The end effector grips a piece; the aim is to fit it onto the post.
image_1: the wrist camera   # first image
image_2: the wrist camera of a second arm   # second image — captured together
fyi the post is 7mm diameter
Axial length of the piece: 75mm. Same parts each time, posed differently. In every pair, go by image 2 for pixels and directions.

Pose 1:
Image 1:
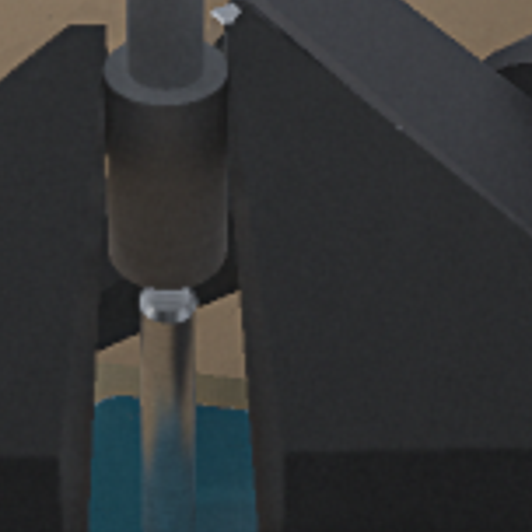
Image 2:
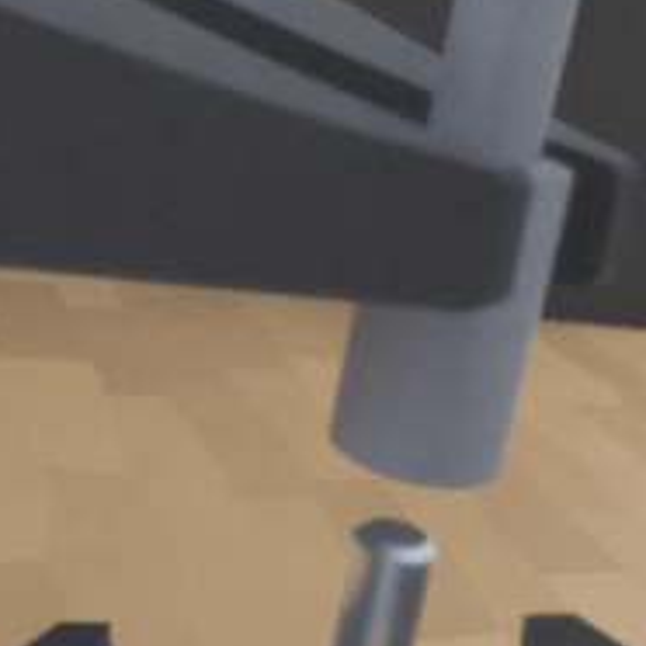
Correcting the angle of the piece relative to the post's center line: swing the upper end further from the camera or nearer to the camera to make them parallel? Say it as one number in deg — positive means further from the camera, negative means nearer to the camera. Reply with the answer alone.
-0.3

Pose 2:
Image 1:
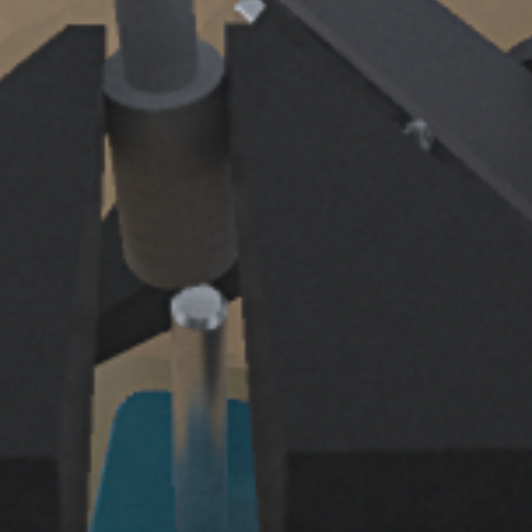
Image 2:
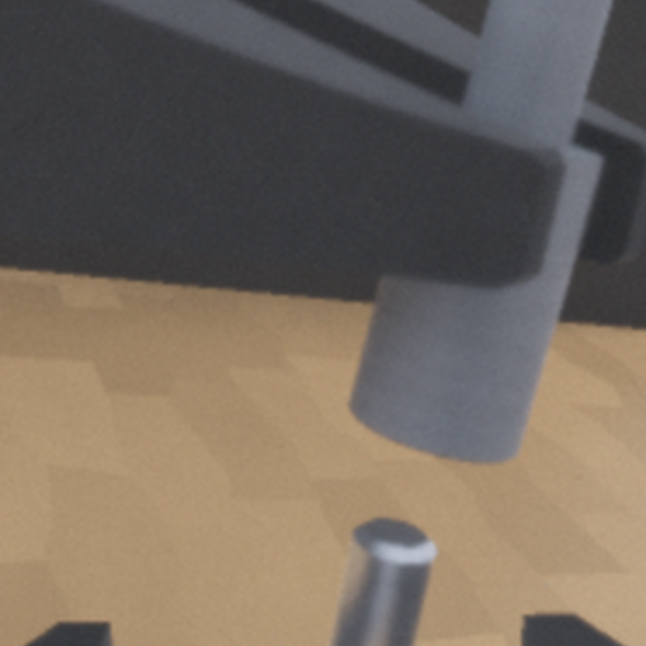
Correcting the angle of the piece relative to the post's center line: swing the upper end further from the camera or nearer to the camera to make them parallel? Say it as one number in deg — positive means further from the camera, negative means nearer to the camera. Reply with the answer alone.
-4.2

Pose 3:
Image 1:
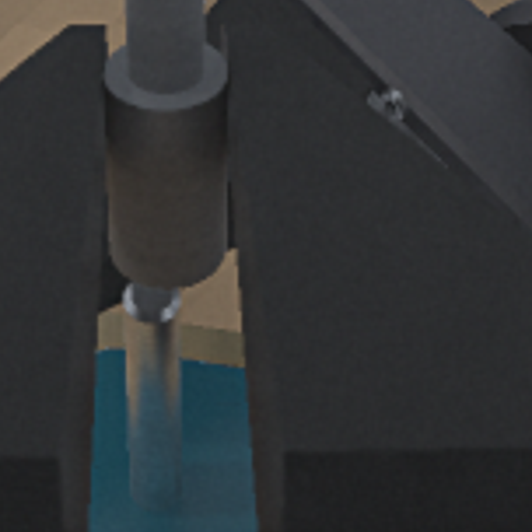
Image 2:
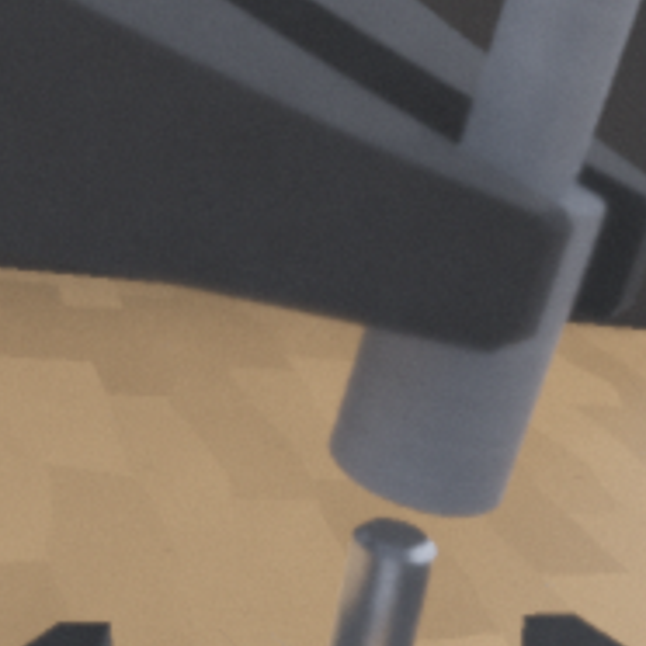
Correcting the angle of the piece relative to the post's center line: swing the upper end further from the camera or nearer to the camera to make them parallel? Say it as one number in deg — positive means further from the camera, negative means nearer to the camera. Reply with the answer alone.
2.4

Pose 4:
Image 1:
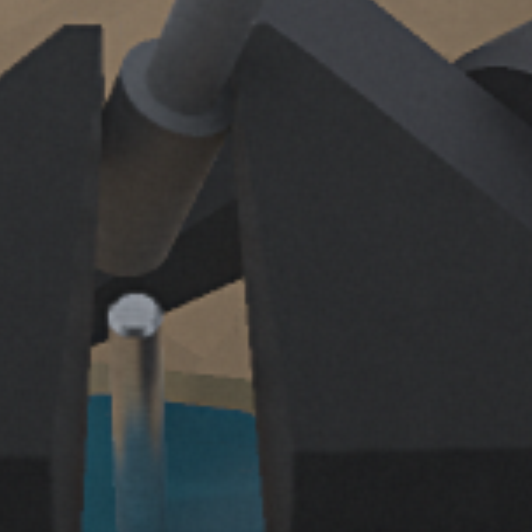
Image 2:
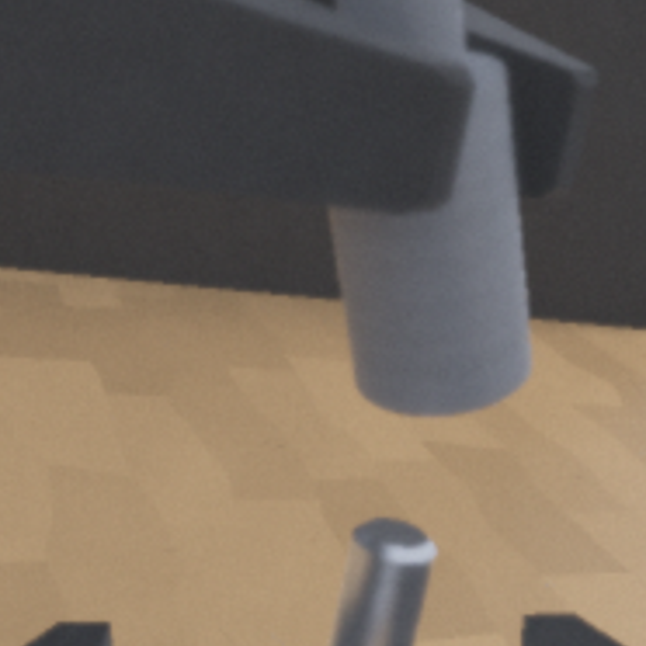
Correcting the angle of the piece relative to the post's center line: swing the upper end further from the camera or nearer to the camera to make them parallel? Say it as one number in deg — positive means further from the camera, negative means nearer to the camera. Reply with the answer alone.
12.8

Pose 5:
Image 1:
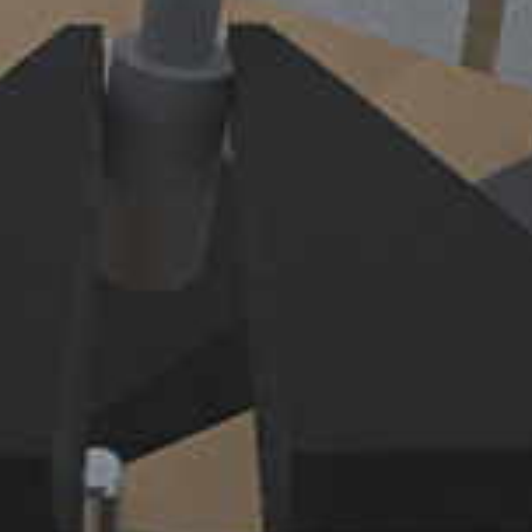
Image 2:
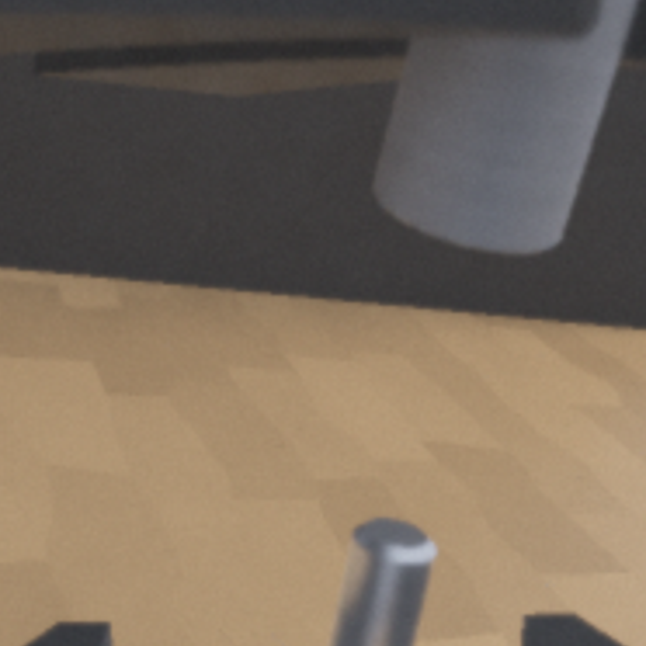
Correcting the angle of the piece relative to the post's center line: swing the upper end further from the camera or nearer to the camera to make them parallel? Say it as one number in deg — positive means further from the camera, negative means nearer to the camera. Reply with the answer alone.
8.5

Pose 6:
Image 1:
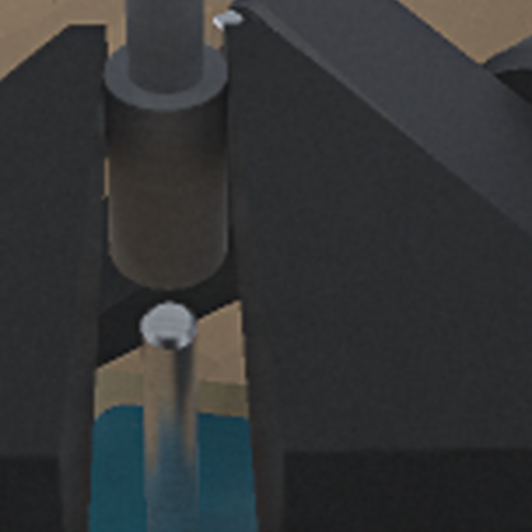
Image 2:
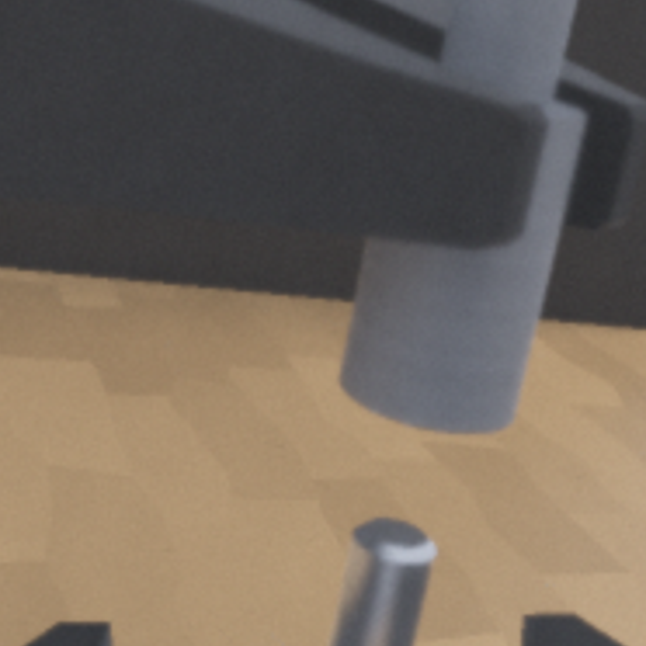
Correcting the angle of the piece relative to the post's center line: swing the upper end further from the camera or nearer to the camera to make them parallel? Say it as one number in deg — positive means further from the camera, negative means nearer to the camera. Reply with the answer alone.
0.0
